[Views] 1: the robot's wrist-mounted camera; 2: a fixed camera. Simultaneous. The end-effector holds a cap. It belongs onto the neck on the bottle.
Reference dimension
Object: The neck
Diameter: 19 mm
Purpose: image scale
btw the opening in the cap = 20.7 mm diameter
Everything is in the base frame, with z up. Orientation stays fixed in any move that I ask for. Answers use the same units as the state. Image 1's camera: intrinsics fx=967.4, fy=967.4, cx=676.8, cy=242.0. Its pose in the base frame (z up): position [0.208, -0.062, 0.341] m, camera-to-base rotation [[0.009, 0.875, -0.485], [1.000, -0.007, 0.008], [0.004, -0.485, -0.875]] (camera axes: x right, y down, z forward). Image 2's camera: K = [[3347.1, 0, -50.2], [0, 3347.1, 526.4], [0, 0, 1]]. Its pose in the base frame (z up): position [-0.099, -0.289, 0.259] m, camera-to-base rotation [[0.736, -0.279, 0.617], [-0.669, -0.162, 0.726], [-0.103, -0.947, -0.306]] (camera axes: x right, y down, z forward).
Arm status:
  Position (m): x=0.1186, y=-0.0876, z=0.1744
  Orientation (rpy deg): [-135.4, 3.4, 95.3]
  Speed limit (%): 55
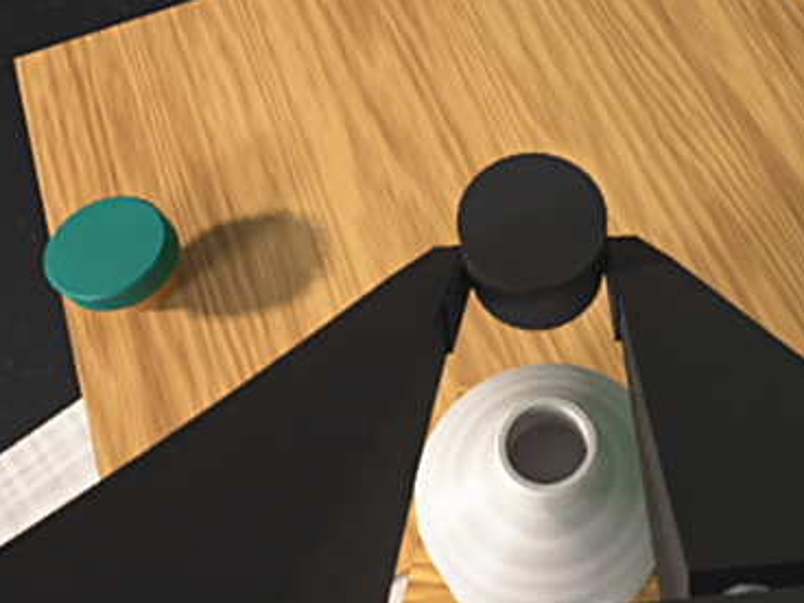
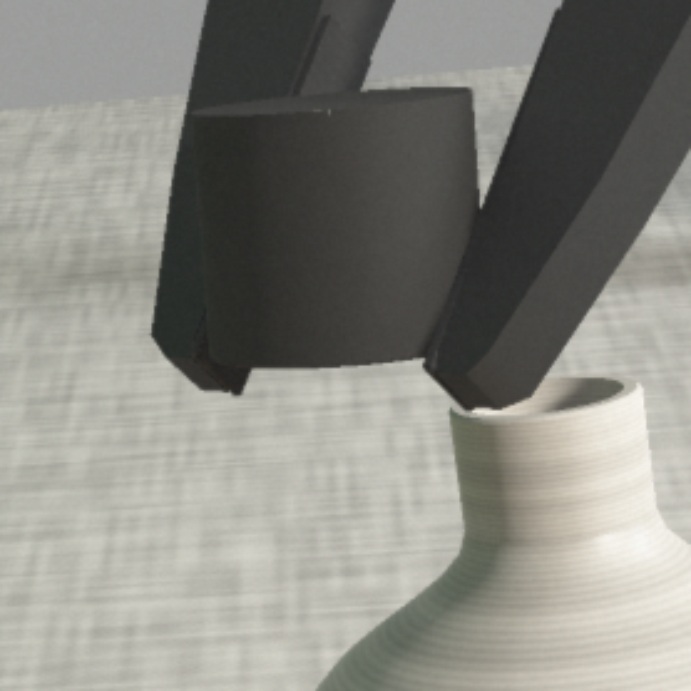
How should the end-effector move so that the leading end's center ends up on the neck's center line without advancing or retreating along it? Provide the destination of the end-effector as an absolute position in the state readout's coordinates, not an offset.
x=0.1491, y=-0.0843, z=0.1736
